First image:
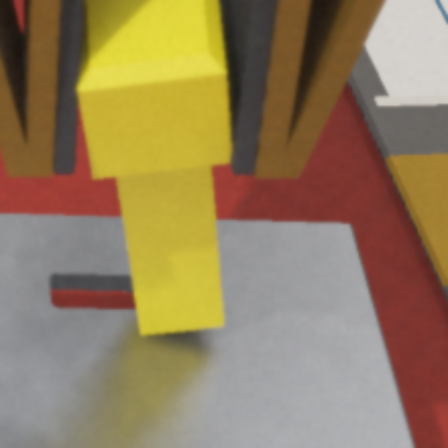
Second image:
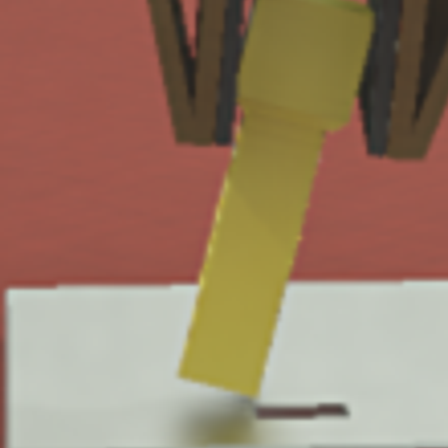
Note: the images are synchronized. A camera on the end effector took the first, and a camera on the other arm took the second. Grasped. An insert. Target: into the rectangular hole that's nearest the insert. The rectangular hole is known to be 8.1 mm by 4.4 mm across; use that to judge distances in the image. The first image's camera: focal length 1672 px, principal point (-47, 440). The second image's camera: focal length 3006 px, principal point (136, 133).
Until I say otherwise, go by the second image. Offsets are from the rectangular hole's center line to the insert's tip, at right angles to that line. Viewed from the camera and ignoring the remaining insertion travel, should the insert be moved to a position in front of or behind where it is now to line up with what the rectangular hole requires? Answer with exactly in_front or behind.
in_front

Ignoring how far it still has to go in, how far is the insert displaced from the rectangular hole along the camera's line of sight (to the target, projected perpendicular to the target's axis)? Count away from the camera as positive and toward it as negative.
+3.3 mm

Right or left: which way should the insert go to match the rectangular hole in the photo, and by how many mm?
Right, 7.2 mm

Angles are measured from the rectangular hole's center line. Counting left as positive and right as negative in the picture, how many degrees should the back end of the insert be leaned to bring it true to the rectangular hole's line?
14°

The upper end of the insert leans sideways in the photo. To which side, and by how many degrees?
Right, 14°

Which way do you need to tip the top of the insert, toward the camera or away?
toward

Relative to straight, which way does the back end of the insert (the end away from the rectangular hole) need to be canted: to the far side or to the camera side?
Camera side
